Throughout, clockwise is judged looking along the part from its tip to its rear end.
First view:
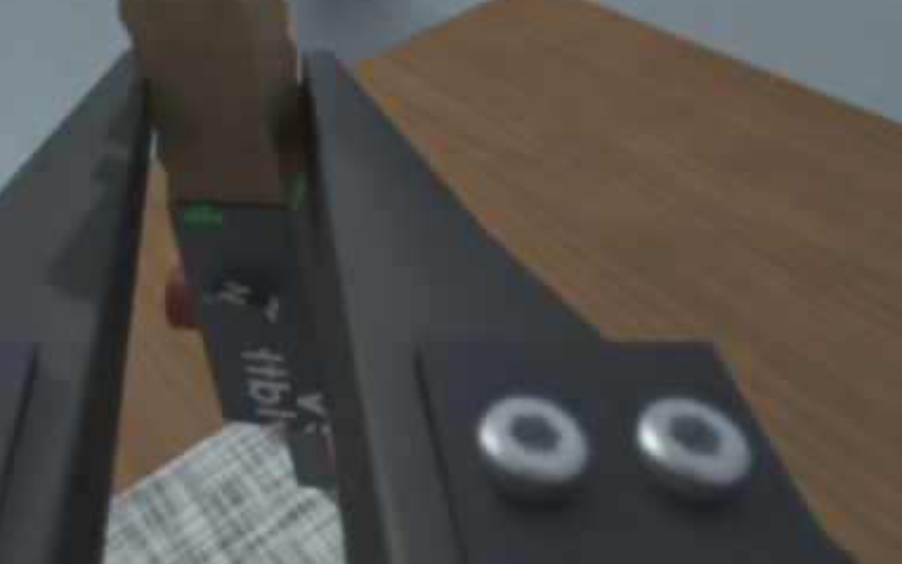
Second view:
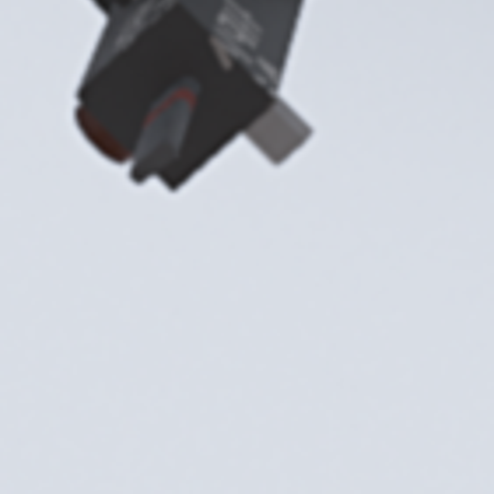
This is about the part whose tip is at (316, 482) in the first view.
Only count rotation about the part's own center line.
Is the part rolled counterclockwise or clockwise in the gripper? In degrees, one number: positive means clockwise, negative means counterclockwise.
-18.9
